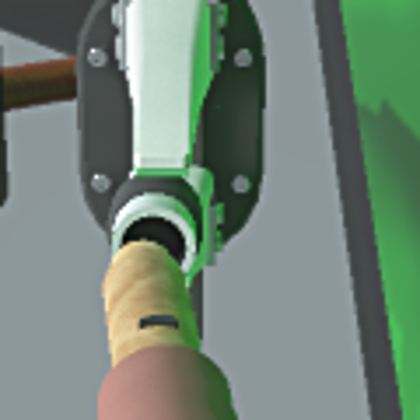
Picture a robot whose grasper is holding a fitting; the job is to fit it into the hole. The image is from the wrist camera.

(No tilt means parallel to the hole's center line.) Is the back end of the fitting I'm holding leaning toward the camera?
No.
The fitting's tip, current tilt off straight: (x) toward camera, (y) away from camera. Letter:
x
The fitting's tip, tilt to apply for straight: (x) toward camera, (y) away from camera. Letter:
y
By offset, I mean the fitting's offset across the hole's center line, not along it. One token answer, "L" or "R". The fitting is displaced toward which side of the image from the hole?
L
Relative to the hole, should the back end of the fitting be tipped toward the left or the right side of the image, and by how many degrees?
Toward the left side, 6 degrees
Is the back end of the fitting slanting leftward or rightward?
It slants rightward.
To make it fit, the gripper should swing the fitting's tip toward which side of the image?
Right
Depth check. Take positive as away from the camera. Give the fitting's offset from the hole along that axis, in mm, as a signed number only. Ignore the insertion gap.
-3
